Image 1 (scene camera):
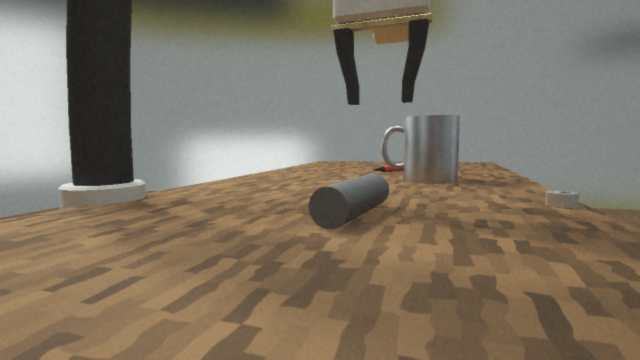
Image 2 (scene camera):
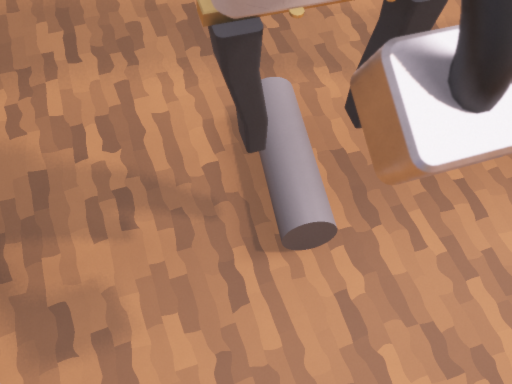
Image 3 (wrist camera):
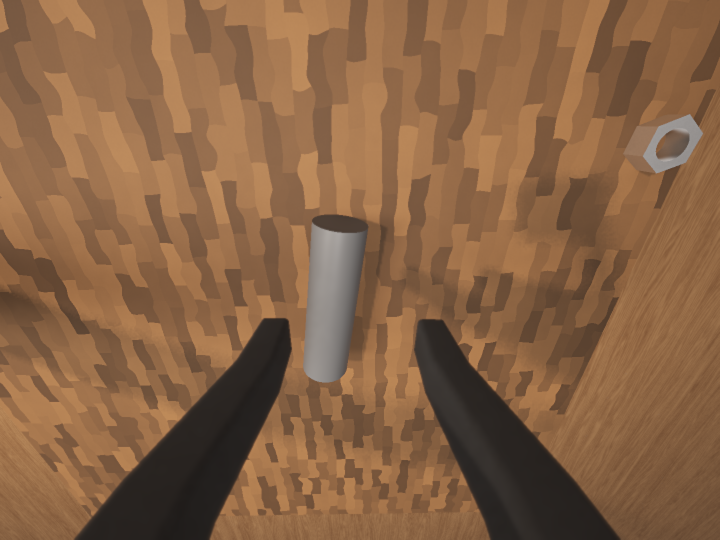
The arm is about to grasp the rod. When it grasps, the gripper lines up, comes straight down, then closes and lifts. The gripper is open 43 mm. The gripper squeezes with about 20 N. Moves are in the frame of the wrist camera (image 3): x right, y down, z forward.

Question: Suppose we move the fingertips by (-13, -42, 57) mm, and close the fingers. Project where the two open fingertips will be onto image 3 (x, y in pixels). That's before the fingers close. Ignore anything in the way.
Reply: (290, 233) and (370, 234)

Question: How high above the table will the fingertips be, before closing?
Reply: 33 mm

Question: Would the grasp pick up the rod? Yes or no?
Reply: No

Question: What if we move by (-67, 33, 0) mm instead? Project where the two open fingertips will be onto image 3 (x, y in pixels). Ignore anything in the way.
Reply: (95, 432) and (222, 432)

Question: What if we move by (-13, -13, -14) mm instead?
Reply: (234, 301) and (380, 303)
